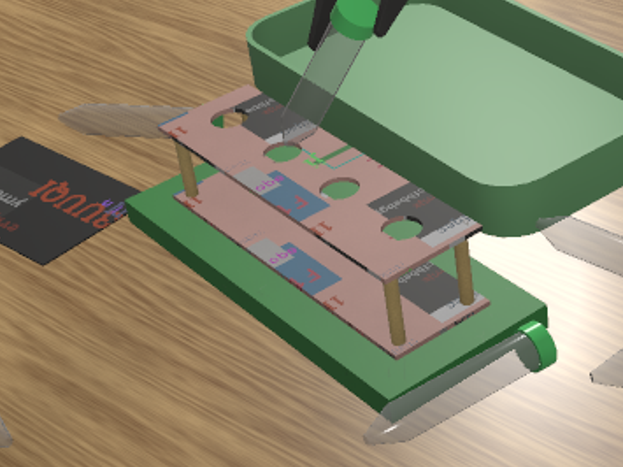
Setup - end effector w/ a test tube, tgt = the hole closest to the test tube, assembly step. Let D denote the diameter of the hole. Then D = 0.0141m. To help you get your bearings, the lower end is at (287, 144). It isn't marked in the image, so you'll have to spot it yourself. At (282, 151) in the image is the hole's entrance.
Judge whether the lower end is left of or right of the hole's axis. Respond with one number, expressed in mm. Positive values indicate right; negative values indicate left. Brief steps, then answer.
Lower end at (287, 144), hole at (282, 151)
Gap along the axis ≈ 1.0 mm
Pushed straight in, it lands at (288, 146)
Its miss has a component of 6.5 px right
Scale that way ≈ 2.8 px/mm
Offset = 6.5 / 2.8 = 2.3 mm
Final answer: 2.3
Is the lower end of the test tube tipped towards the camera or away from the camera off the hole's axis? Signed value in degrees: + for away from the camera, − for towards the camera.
20
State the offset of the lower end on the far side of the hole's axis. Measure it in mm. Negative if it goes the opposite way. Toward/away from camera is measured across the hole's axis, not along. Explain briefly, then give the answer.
Lower end at (287, 144), hole at (282, 151)
Gap along the axis ≈ 1.0 mm
Pushed straight in, it lands at (288, 146)
Its miss has a component of 4.1 px away from the camera
Scale that way ≈ 1.43 px/mm
Offset = 4.1 / 1.43 = 2.9 mm
Final answer: 2.9
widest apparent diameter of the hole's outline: 39 px
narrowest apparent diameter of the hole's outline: 20 px
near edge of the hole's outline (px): (284, 161)
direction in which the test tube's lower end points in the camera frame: [-0.43, 0.64, 0.64]
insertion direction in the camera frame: [0.07, 0.84, 0.53]
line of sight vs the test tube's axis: 46 degrees
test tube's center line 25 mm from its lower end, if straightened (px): (277, 84)
